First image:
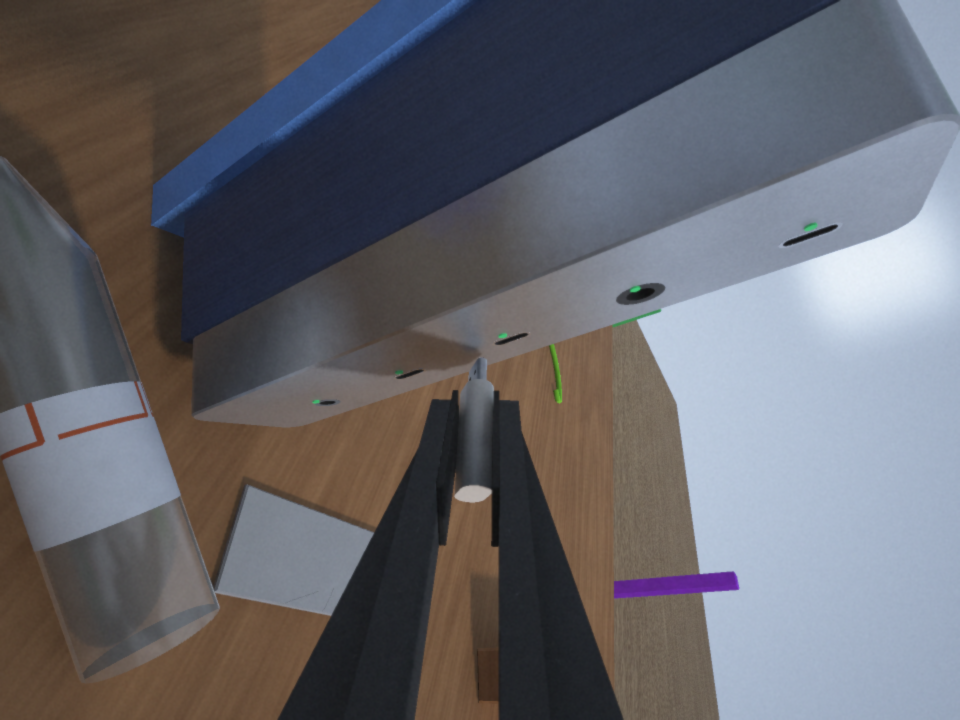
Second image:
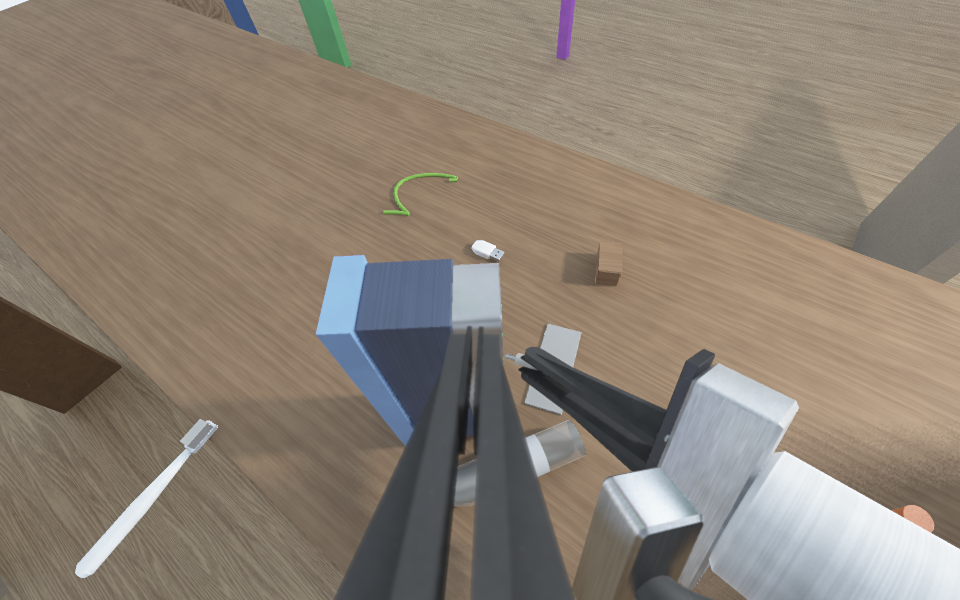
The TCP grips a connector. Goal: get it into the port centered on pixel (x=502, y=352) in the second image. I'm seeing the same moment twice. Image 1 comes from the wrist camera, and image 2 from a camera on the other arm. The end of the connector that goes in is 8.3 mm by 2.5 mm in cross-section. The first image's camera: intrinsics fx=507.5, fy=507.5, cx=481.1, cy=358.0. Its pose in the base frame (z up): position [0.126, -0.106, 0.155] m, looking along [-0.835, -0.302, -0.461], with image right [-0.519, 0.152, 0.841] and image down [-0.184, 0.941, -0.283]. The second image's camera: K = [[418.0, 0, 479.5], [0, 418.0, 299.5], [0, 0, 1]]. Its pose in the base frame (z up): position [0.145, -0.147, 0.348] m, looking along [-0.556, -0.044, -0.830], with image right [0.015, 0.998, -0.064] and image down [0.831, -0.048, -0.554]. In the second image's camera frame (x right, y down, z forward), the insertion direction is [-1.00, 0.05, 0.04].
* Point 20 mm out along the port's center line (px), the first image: (526, 422)
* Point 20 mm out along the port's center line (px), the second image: (534, 351)
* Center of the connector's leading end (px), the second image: (506, 355)
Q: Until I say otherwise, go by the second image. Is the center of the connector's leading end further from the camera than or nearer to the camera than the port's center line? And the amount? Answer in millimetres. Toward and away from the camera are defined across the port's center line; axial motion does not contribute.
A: Further, 13.0 mm
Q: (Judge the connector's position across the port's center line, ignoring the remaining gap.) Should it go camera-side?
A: Yes.
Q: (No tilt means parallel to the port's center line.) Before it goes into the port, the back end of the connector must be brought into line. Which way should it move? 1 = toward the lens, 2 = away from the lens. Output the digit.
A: 2
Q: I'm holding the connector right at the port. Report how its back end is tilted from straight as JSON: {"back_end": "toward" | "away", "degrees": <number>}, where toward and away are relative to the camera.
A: {"back_end": "toward", "degrees": 10}
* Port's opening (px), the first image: (511, 339)
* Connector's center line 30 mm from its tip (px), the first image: (473, 479)
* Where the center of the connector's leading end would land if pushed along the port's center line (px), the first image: (476, 357)
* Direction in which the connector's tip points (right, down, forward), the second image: [-0.94, -0.24, 0.25]
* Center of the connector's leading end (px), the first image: (477, 365)
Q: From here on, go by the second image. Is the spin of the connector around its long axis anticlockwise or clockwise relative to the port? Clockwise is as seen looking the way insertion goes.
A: Anticlockwise
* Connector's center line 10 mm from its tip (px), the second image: (520, 359)
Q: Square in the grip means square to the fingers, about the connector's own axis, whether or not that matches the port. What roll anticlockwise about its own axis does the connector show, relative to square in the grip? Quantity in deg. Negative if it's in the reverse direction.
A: -22
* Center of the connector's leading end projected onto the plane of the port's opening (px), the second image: (502, 355)
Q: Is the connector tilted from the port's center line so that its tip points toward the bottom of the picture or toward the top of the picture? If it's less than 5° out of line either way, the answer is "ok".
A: Up
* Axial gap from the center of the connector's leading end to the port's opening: 2.3 mm
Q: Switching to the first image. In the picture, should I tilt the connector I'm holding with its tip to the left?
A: Yes
